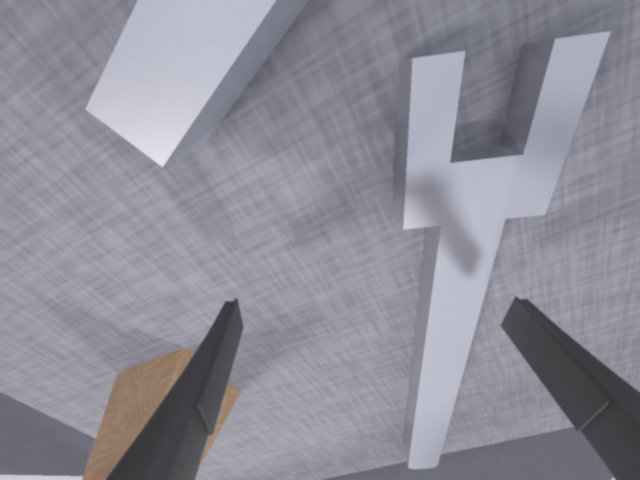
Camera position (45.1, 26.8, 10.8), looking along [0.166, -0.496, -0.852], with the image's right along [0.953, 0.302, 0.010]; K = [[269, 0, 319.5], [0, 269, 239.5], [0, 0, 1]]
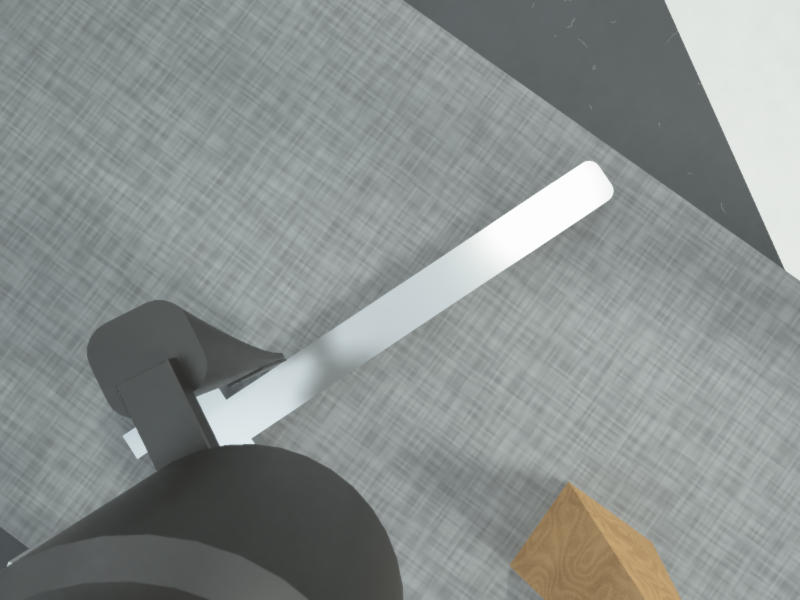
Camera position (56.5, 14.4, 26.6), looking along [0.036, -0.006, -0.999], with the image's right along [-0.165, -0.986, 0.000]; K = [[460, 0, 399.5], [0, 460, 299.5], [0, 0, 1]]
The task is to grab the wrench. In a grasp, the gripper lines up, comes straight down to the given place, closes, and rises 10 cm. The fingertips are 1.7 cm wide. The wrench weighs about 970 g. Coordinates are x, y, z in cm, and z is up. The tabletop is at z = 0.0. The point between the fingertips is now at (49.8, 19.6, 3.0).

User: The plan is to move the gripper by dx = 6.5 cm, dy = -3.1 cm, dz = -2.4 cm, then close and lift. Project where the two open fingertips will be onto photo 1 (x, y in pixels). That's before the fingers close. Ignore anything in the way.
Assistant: (353, 341) and (540, 339)

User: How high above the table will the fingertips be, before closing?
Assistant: 0.6 cm

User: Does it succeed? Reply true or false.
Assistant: true

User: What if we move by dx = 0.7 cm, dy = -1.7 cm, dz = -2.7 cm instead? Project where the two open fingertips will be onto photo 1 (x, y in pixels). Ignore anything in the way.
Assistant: (262, 299) and (466, 298)
